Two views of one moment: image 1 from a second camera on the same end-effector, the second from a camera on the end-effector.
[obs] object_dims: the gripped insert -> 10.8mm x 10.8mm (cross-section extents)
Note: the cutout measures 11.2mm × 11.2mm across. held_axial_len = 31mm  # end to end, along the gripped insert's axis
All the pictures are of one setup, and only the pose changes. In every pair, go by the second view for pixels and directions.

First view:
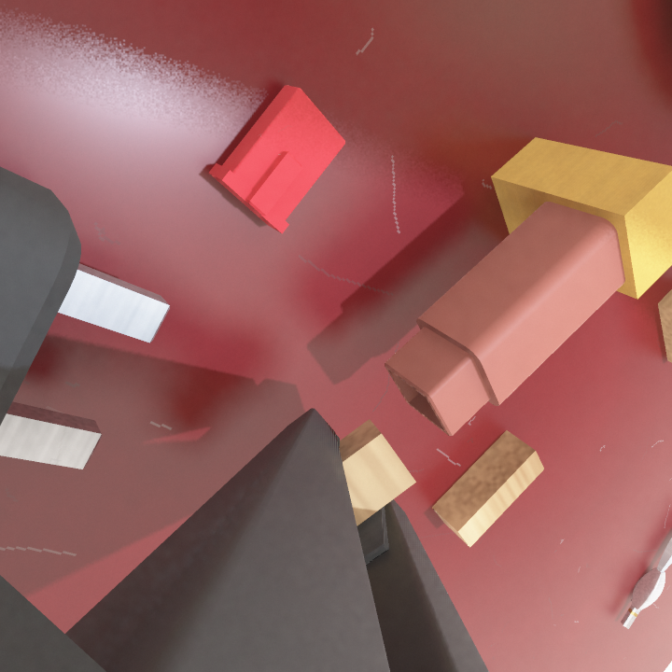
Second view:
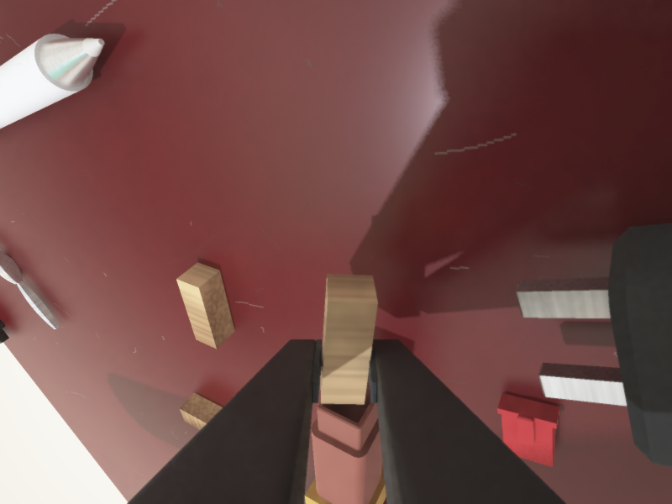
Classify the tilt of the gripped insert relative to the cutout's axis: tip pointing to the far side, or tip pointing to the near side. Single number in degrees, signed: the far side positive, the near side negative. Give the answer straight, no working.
-8
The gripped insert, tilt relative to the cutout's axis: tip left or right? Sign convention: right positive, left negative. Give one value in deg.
-4
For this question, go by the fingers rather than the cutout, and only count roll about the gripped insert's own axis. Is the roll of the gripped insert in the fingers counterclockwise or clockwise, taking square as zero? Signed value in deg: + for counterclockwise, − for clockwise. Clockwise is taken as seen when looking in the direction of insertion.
3
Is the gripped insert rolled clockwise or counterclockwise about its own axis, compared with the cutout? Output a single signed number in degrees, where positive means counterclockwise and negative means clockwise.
31
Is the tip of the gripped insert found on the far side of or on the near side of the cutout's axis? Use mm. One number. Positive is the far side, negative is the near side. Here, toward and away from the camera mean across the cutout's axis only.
-3.6
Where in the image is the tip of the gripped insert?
(341, 387)
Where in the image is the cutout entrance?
(349, 398)
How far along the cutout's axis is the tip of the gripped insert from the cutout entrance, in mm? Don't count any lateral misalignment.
10.0 mm

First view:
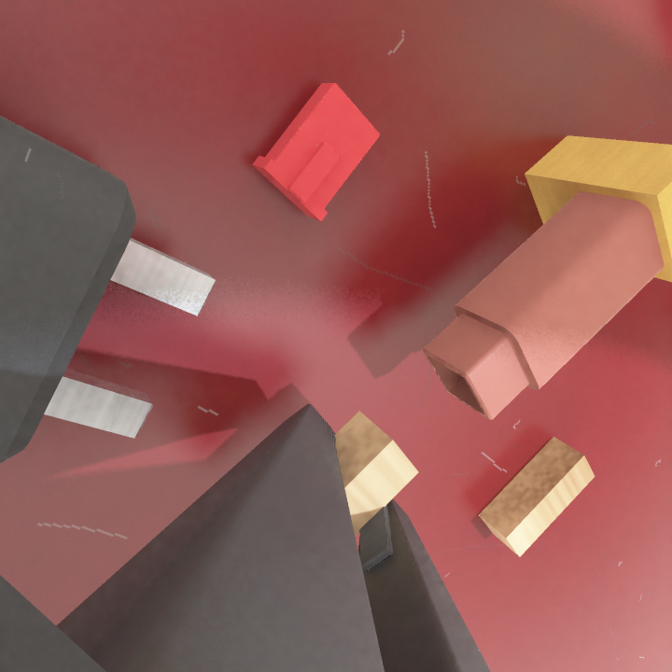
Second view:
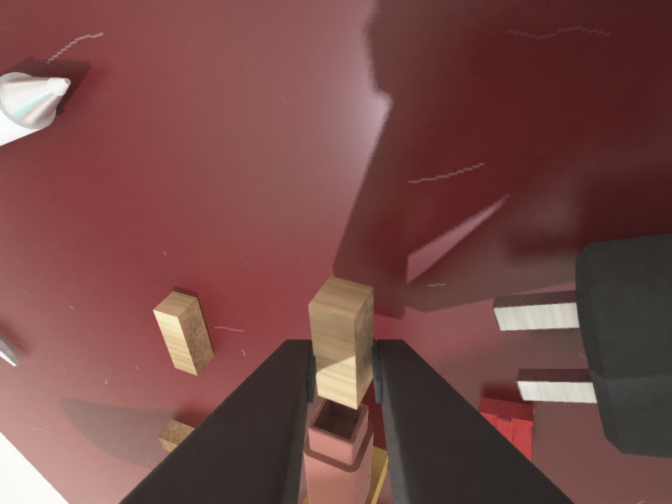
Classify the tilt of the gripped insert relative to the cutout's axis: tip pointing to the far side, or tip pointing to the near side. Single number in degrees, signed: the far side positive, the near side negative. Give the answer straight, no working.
-1
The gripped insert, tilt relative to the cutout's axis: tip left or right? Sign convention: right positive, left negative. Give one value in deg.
2
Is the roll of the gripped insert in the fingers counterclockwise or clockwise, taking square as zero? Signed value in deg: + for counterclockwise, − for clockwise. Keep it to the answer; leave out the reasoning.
-25
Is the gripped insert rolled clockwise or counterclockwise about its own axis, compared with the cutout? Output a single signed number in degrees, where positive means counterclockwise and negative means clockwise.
-2
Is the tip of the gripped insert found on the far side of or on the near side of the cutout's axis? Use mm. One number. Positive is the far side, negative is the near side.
-2.4
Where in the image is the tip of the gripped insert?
(346, 386)
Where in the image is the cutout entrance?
(338, 416)
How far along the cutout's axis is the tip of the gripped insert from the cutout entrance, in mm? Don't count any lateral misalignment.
17.2 mm

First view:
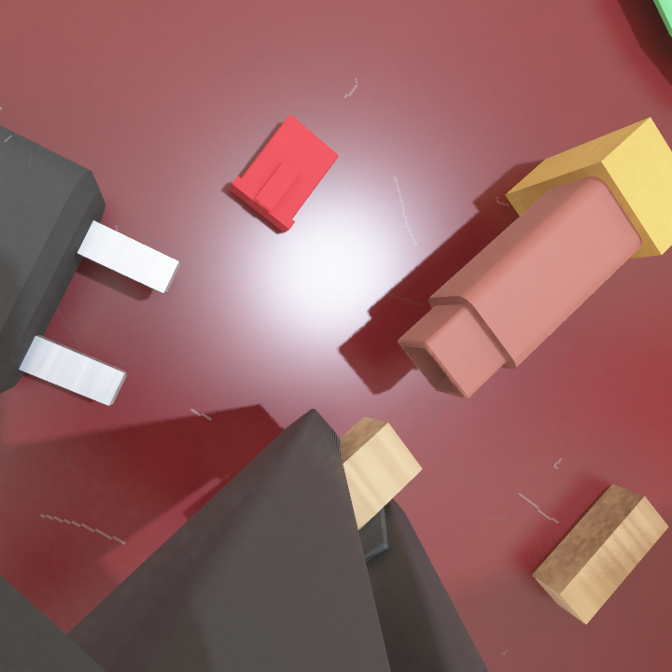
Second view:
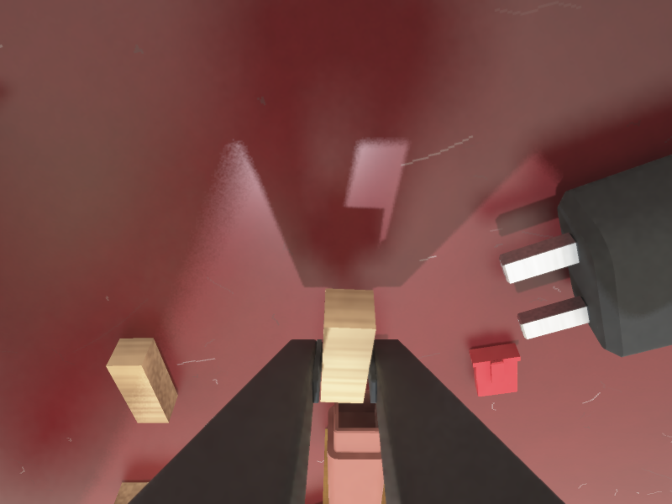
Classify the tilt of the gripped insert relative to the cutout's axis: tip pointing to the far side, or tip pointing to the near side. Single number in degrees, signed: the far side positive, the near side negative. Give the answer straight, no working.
5
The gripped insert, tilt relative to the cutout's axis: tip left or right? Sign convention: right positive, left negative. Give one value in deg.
-3
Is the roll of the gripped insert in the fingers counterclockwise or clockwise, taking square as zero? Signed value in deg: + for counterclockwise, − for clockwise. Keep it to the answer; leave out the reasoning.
0
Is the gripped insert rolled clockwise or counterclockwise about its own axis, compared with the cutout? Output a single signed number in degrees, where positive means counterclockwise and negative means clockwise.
0
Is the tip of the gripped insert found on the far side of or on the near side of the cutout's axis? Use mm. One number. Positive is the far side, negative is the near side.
-1.9
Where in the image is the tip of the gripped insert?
(341, 383)
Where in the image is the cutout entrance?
(358, 410)
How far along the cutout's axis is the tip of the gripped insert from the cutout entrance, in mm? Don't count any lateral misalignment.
14.8 mm

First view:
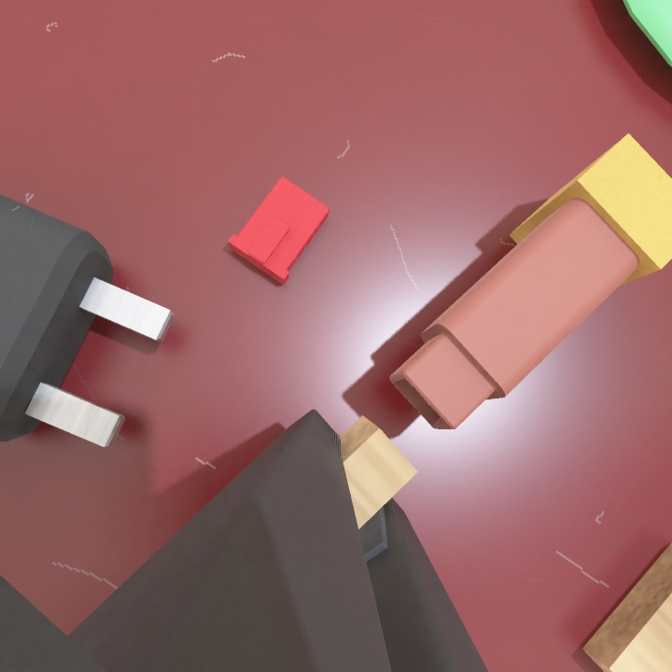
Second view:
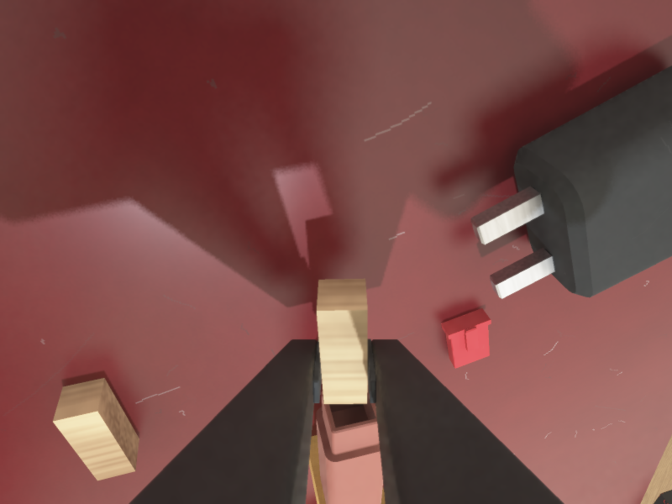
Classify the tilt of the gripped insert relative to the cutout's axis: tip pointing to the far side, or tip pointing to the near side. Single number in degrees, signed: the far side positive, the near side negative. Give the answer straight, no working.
-3
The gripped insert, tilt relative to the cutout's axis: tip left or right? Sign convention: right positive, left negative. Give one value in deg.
1
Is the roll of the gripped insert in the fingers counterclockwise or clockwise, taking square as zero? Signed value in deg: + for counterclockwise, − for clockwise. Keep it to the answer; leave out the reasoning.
0
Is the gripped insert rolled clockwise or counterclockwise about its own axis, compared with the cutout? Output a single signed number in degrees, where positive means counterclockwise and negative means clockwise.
-14
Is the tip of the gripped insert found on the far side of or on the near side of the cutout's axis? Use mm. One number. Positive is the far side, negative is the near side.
-0.6
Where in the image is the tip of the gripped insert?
(345, 386)
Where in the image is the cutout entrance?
(350, 405)
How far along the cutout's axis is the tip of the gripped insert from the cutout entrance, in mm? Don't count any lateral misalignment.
9.1 mm

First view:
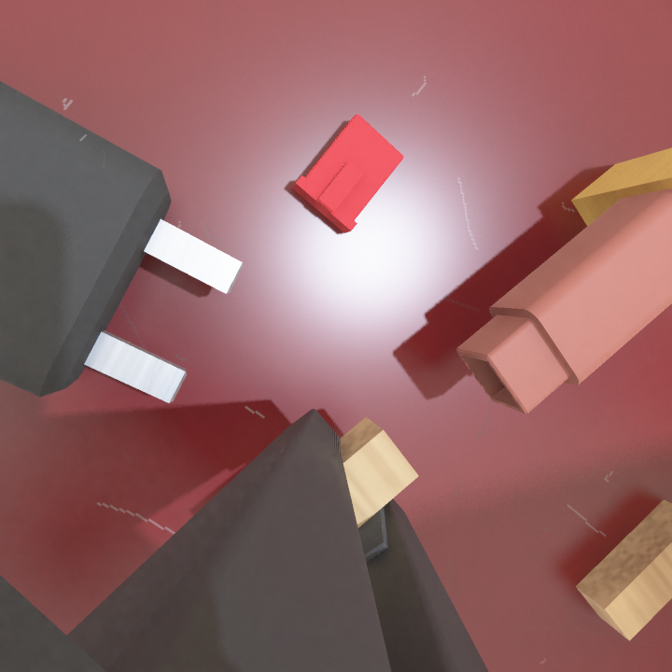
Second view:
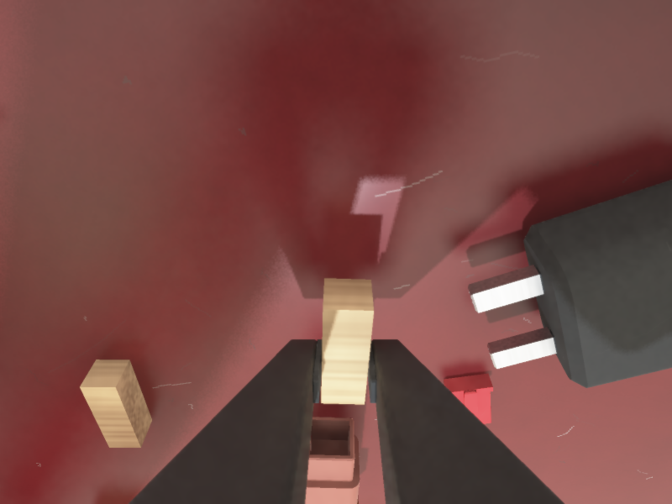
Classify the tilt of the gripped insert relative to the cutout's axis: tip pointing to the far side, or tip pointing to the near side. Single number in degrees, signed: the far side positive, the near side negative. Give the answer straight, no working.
0
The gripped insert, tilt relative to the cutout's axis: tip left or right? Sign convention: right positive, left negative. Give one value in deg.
0
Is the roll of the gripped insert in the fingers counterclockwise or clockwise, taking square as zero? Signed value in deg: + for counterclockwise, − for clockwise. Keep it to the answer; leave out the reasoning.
0
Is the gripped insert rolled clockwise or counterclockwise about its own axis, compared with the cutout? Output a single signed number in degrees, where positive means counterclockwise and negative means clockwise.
0
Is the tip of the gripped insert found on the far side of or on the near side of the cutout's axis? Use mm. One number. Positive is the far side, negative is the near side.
0.2
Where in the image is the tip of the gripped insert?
(342, 386)
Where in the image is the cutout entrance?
(330, 437)
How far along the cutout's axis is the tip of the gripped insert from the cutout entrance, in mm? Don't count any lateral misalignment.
22.0 mm
